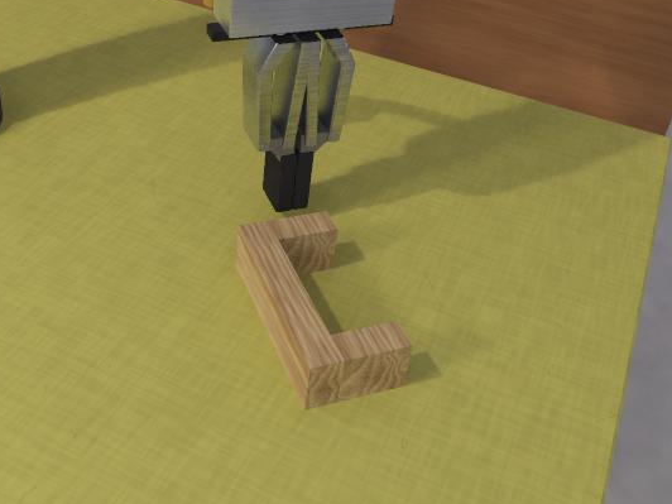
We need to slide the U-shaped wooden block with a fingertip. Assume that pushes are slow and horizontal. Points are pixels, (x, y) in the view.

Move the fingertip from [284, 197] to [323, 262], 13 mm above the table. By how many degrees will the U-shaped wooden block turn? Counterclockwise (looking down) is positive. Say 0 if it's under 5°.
-9

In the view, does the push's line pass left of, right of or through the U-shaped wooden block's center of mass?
Right of it

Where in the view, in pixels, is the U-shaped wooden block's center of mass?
[303, 304]

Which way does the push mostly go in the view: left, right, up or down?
down
